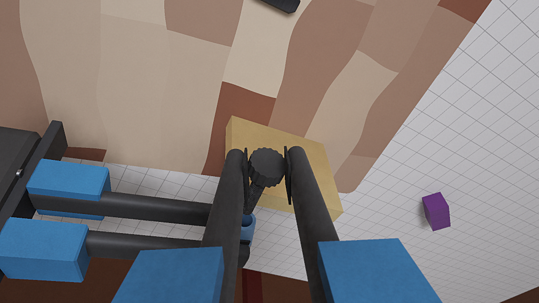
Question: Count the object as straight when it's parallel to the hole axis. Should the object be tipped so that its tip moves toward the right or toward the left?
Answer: Its tip should move toward the right.
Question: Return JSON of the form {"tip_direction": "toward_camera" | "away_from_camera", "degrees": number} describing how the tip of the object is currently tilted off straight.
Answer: {"tip_direction": "toward_camera", "degrees": 1.9}
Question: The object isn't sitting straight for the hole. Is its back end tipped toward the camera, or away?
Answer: Away
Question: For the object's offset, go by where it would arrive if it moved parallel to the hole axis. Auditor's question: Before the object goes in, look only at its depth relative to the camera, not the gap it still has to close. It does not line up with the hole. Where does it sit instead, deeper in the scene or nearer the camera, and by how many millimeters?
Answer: Deeper in the scene, 5.7 mm
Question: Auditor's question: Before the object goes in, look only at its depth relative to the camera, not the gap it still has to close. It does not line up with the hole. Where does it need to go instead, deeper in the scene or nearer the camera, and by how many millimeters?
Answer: Nearer the camera, 5.7 mm
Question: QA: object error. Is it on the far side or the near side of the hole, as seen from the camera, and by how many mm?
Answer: Far side, 5.7 mm
